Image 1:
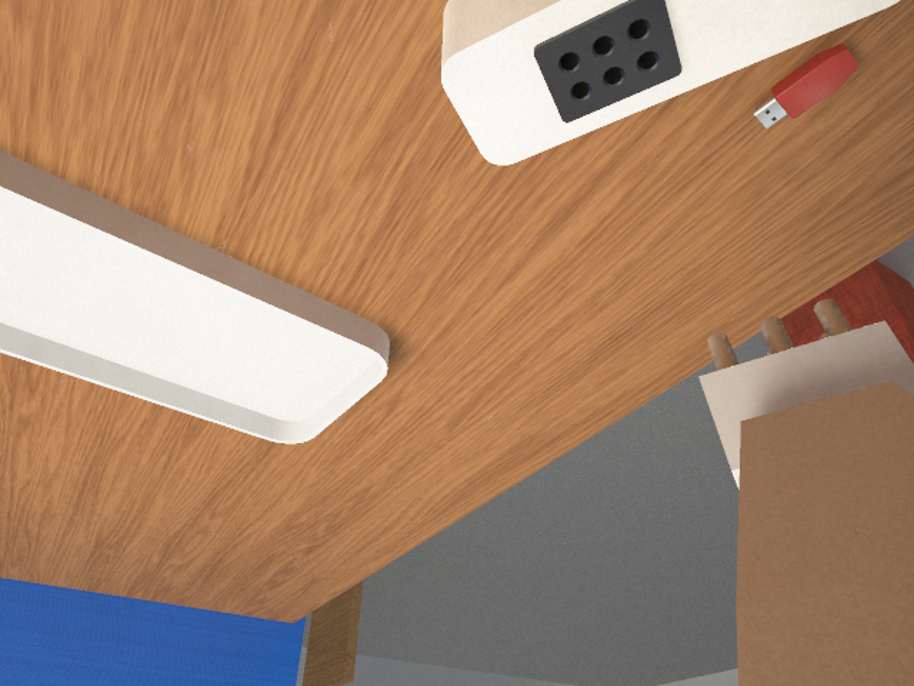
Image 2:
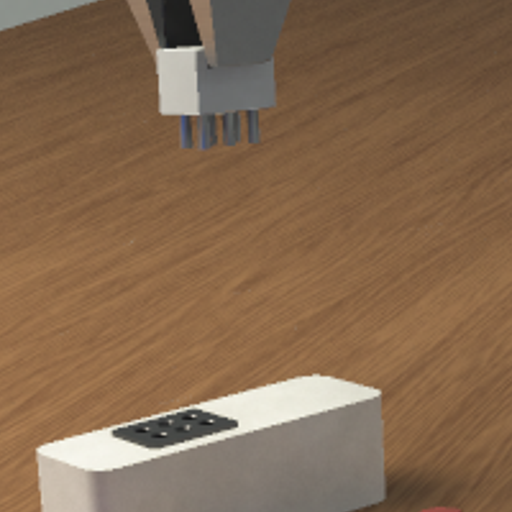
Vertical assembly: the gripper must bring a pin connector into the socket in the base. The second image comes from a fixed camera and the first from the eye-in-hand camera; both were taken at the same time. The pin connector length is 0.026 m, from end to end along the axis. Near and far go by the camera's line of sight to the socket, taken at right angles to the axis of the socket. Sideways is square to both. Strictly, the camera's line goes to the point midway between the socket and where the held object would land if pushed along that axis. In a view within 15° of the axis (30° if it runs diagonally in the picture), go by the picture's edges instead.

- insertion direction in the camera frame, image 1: [0.01, -0.79, 0.62]
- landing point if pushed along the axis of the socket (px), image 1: (675, 84)
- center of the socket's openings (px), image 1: (608, 62)
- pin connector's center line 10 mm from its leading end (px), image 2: (218, 106)
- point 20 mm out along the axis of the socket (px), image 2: (169, 355)
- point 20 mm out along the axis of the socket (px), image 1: (622, 111)
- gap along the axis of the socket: 76 mm
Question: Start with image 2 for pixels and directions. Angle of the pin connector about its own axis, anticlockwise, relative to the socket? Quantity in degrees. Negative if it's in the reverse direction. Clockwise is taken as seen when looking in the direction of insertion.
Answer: 0
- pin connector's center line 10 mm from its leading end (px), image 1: (796, 387)
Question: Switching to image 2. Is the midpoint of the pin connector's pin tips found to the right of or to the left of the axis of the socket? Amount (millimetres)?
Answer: 17 mm right
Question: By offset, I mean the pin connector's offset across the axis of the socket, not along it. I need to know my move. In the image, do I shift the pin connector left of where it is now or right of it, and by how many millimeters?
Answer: Left of it, 17 mm
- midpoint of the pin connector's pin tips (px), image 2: (220, 145)
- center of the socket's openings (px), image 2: (174, 426)
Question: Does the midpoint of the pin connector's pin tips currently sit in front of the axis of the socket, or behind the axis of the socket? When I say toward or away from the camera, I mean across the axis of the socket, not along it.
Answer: in front
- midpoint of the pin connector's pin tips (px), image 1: (773, 338)
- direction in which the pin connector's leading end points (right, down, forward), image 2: [0.06, 0.97, 0.24]
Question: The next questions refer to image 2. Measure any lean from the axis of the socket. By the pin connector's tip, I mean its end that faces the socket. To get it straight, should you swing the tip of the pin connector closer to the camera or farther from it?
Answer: farther
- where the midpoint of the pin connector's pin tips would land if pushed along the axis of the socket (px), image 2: (238, 424)
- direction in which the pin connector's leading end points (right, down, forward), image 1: [-0.01, -0.73, 0.68]
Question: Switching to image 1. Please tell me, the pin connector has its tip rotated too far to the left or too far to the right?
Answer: Too far to the left.
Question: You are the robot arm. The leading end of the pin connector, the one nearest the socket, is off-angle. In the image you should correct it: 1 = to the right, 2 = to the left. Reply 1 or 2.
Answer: 1
